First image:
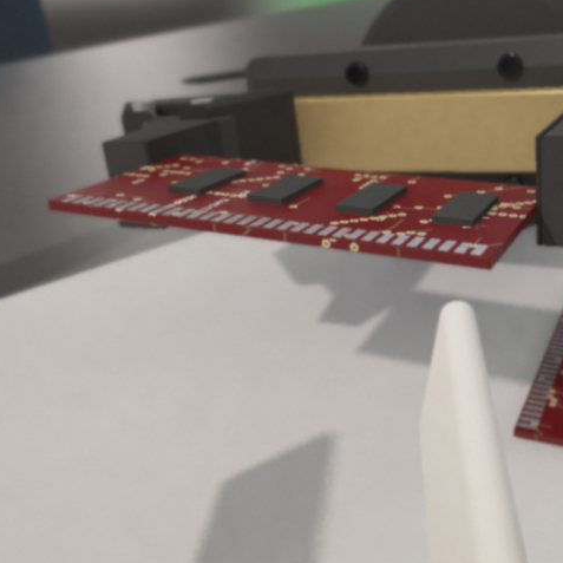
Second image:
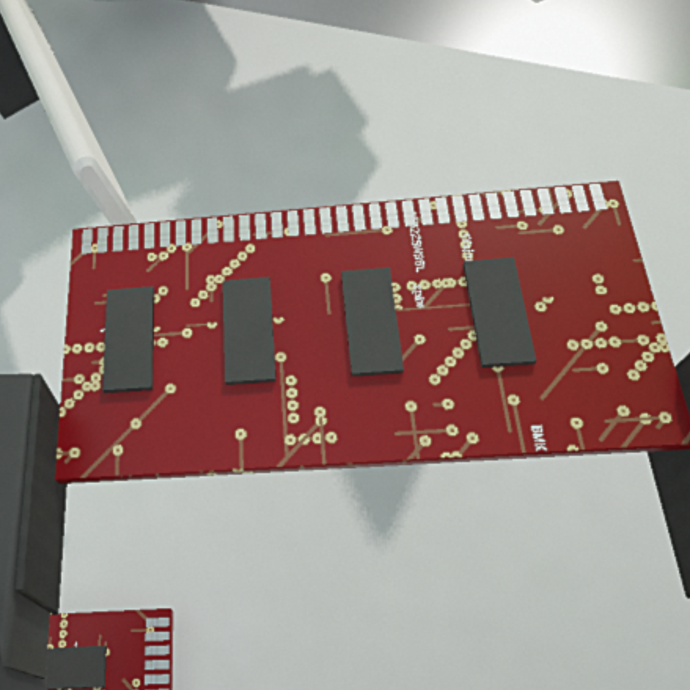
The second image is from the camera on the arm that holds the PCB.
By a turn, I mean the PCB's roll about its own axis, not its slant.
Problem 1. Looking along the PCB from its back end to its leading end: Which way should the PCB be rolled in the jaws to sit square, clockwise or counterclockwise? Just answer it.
Clockwise
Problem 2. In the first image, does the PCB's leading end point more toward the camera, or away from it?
Toward
